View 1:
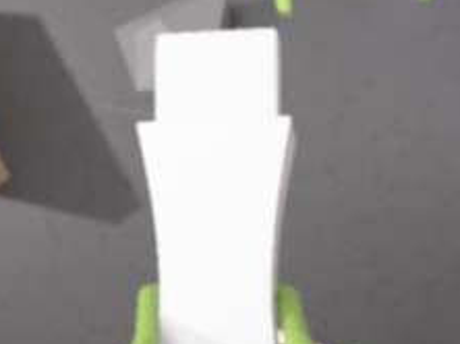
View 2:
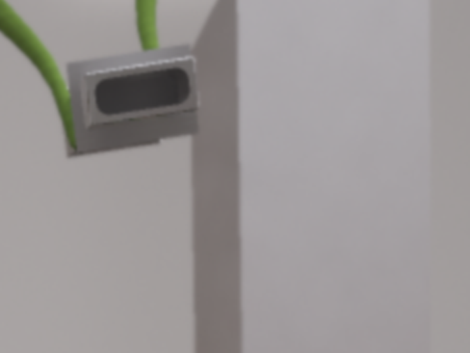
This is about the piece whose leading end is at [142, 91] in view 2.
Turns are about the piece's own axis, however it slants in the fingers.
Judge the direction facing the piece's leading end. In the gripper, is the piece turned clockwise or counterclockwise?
clockwise
